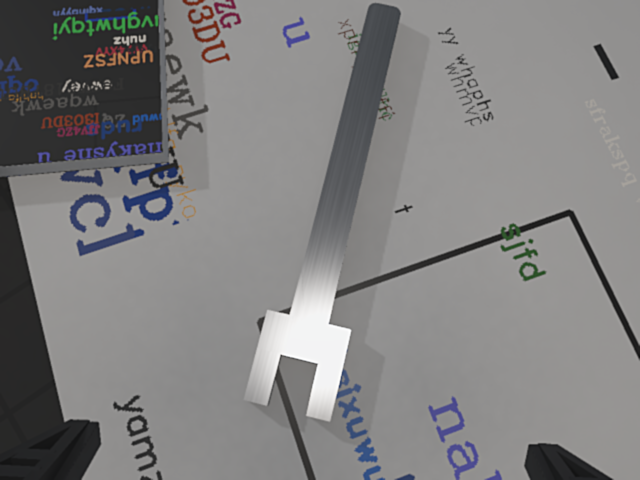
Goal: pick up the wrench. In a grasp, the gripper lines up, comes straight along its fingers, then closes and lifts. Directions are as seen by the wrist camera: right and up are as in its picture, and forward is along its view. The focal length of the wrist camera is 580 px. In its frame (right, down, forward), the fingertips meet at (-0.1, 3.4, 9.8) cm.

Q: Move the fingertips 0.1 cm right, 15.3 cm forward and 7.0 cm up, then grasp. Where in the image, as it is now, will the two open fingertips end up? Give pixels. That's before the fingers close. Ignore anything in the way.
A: (235, 154) and (401, 162)

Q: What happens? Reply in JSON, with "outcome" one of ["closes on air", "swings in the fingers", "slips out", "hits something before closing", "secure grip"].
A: {"outcome": "secure grip"}

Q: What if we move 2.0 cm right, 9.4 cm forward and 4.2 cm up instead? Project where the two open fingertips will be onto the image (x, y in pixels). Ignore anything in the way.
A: (266, 212) and (483, 222)

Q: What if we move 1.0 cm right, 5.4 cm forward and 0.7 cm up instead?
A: (217, 338) and (491, 352)
